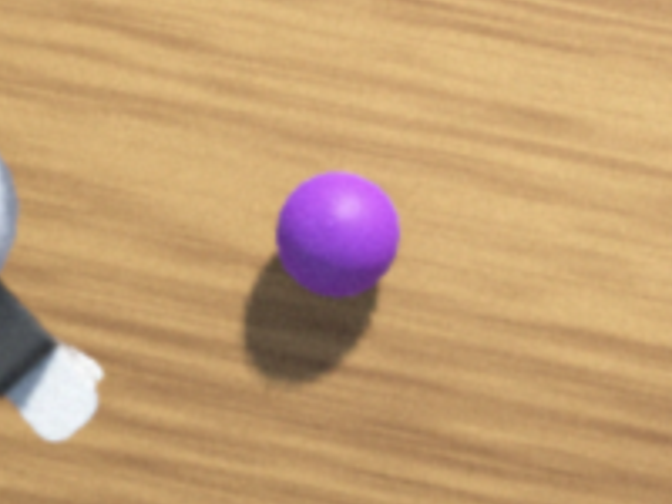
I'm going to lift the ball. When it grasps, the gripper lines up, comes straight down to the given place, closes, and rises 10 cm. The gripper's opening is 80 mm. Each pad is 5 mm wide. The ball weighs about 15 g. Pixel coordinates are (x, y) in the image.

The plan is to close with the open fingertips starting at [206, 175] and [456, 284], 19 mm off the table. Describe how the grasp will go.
It's held firmly, and lifts cleanly.
